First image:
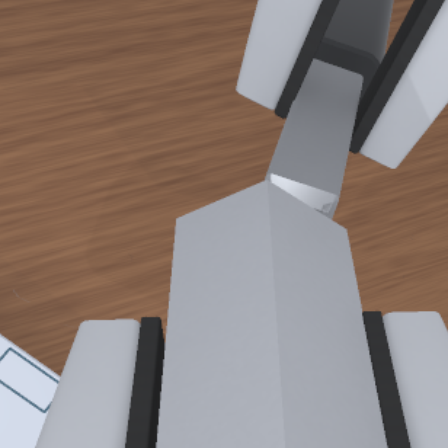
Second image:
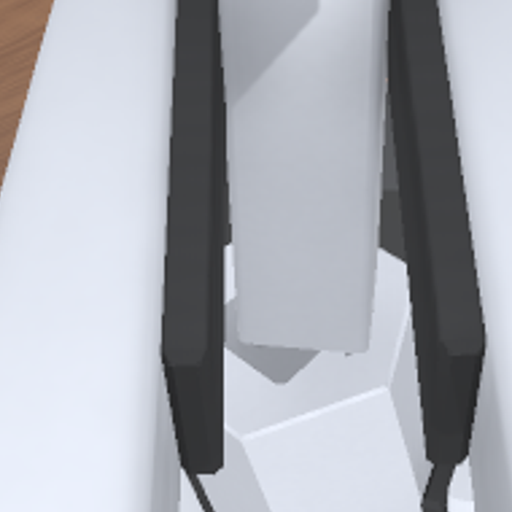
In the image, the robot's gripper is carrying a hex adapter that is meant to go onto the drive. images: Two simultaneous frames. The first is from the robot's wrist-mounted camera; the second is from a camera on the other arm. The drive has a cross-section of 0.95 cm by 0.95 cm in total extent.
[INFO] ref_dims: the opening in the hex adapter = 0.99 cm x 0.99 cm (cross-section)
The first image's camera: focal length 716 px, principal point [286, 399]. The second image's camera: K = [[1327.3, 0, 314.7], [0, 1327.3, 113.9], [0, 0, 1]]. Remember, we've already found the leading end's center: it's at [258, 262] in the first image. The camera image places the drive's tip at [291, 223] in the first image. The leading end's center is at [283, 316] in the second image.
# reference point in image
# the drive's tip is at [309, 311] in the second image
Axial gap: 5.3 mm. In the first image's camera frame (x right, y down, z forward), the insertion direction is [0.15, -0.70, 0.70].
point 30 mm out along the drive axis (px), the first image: [245, 386]
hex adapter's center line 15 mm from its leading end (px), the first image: [262, 345]
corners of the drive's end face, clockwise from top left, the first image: [269, 187], [330, 206], [312, 257], [254, 239]
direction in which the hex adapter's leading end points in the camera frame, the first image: [-0.05, -0.74, 0.67]
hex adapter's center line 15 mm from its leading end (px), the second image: [321, 426]
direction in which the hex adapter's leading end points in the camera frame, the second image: [-0.21, -0.73, -0.65]
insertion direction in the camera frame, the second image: [0.00, -0.73, -0.69]
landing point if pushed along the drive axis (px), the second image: [282, 273]
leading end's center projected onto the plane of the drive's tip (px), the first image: [266, 239]

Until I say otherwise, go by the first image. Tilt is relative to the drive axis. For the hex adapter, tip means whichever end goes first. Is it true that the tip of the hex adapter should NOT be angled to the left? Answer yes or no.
yes

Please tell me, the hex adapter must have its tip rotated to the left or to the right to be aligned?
To the right.

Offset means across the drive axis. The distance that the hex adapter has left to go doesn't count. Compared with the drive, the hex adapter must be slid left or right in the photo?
Right

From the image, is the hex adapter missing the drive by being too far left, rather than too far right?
Yes

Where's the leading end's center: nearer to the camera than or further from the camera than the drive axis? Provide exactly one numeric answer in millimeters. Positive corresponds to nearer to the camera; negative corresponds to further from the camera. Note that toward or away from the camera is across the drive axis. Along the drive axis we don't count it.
-3.4

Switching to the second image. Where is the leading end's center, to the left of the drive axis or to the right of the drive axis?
left
